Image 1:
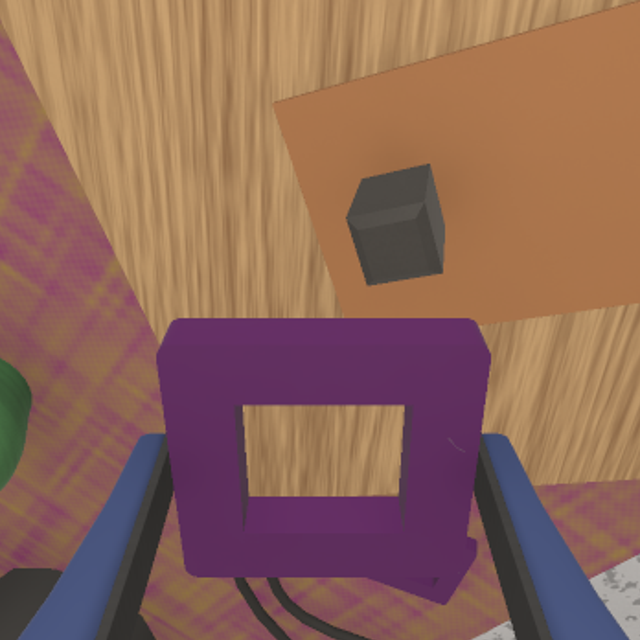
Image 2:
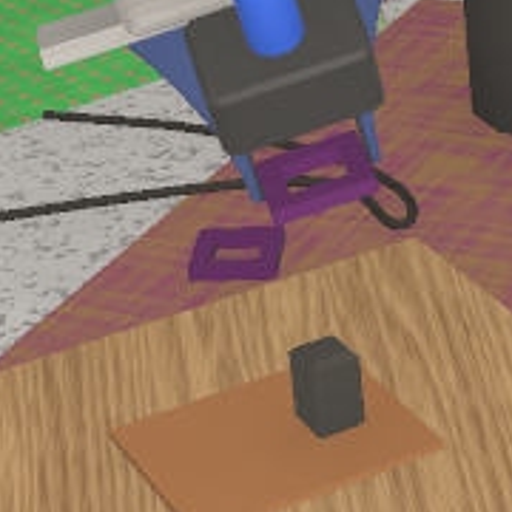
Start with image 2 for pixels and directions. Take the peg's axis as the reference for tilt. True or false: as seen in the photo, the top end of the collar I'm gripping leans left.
True

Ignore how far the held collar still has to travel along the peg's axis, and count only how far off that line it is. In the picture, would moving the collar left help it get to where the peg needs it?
Yes

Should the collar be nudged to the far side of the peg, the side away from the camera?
Yes

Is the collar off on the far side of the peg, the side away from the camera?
No

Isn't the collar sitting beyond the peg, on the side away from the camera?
No

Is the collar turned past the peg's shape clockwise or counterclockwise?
clockwise

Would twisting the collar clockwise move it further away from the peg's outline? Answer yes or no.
Yes

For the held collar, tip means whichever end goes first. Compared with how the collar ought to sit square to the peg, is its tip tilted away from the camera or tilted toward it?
Away from the camera
